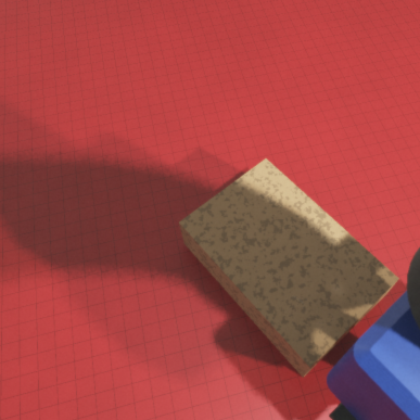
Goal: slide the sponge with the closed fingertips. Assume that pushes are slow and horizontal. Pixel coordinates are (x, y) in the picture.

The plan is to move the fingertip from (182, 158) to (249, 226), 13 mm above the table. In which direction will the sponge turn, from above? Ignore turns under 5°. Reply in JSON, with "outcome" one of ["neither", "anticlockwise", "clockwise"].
{"outcome": "neither"}
